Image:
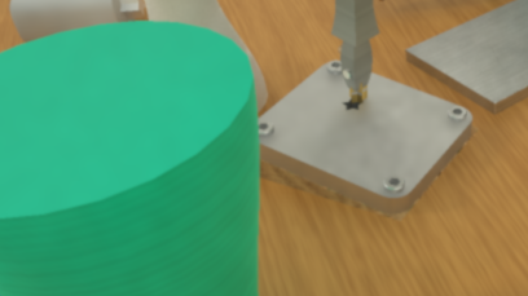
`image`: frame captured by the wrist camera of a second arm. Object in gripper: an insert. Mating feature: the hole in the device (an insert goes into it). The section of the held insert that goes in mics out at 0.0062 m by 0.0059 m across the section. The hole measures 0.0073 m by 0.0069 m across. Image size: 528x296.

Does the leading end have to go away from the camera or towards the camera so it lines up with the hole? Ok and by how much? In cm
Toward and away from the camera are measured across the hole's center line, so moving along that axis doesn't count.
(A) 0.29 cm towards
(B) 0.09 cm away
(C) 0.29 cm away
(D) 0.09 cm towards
A

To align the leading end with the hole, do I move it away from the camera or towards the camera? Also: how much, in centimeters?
Towards, 0.29 cm

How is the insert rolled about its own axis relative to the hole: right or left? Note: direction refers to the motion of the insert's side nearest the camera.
Left

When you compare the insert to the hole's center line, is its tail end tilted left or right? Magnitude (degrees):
Left, 1°

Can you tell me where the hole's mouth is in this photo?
(352, 104)

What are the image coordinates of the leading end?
(358, 99)

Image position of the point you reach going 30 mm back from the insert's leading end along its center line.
(355, 24)

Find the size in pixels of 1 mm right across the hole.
2.9

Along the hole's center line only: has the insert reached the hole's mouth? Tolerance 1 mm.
Yes

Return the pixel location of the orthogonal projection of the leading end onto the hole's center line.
(352, 104)

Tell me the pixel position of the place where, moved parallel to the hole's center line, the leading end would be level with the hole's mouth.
(358, 99)

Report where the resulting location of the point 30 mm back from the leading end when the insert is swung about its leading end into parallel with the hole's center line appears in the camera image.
(356, 25)
